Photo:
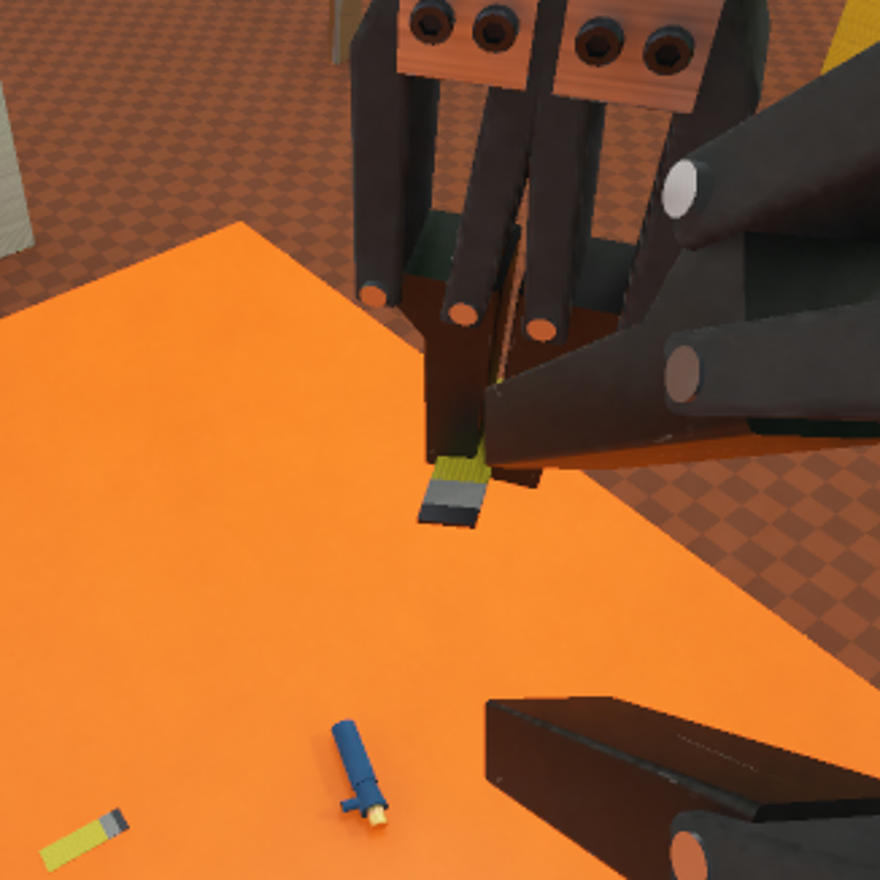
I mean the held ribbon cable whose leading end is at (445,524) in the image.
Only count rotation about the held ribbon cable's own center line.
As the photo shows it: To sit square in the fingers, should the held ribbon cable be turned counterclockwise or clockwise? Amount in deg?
Clockwise, 14 deg
